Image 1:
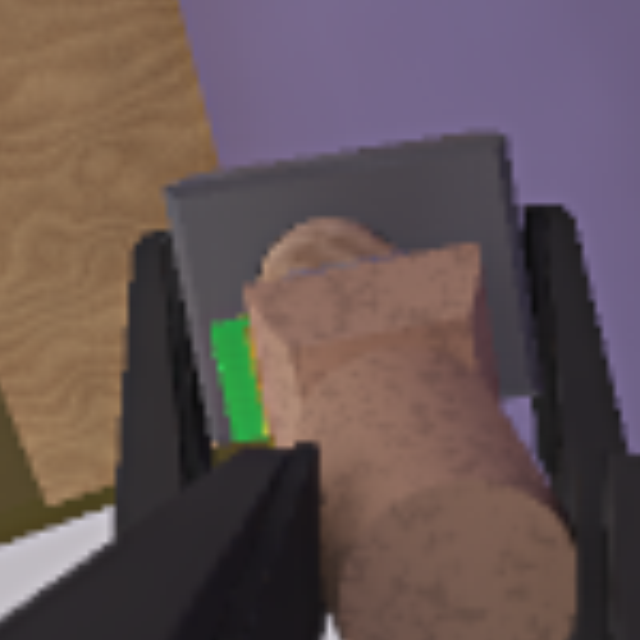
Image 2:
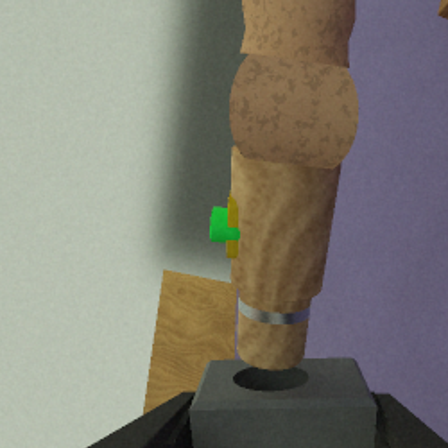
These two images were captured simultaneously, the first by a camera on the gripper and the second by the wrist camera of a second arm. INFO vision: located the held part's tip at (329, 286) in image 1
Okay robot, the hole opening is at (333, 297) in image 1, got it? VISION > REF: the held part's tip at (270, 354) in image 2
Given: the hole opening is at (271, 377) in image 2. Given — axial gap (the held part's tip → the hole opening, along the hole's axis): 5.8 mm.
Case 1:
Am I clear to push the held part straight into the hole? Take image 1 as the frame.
Not yet. Swing the held part's tail end 7° to the left and 9° toward the top of the picture, pivoting on its tip. Shift the held part 2.0 mm toward the bottom of the picture. Then push it straight in.
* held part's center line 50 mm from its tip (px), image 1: (381, 407)
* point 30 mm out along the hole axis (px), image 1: (326, 324)
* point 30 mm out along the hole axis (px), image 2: (267, 261)
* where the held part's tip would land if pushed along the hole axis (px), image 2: (271, 374)
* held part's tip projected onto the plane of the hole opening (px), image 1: (330, 282)
